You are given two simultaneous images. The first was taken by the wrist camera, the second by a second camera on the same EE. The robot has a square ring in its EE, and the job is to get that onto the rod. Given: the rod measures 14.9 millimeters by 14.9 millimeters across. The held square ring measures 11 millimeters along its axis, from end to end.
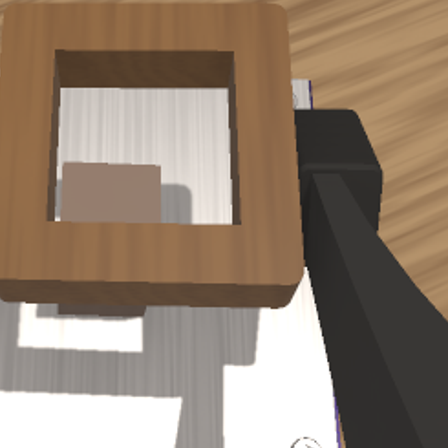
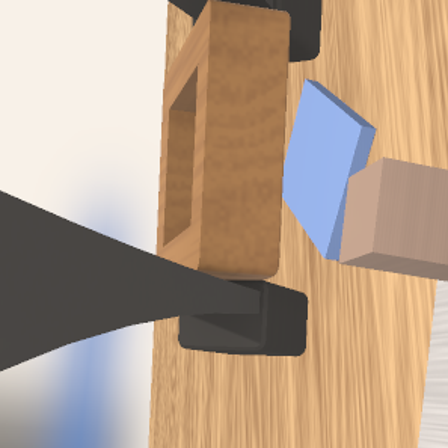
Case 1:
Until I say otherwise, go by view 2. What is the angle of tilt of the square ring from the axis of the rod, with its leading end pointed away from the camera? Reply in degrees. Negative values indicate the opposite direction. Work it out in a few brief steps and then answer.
If it were straight, the square ring would be seen about 77° from end-on
It's seen about 76° from end-on
Its rear end leans 77 - 76 = 1° towards the camera, so its leading end points away from the camera
Final answer: +1
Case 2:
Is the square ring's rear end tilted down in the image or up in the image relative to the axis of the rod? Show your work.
Leading end at (250, 170)
10 mm back along its center line: (187, 163)
If it were straight, that would be at (188, 159)
The difference has a component of 4.7 px down in the image
At about 6.68 px/mm, that's 4.7 / 6.68 = 0.7 mm
Its rear end leans asin(0.7 / 10) = 4° that way, so its leading end points up in the image
Final answer: Down
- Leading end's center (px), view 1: (143, 166)
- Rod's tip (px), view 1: (110, 210)
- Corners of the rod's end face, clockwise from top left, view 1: (62, 161), (160, 165), (161, 261), (58, 257)
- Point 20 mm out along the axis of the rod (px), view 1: (118, 160)
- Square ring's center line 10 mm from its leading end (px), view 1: (143, 137)
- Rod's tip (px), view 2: (360, 212)
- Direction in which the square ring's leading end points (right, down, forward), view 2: [0.96, 0.04, 0.26]
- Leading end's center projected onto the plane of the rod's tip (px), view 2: (363, 192)
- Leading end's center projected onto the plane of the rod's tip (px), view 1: (133, 214)
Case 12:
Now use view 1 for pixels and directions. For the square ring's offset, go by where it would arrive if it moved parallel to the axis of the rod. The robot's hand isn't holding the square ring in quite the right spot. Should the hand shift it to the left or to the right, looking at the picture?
It should shift it to the left.
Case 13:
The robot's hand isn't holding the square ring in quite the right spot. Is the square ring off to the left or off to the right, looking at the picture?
It's off to the right.
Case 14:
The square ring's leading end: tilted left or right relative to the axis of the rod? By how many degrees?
4° right
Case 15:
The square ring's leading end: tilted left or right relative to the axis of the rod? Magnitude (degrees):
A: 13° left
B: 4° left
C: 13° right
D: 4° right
D
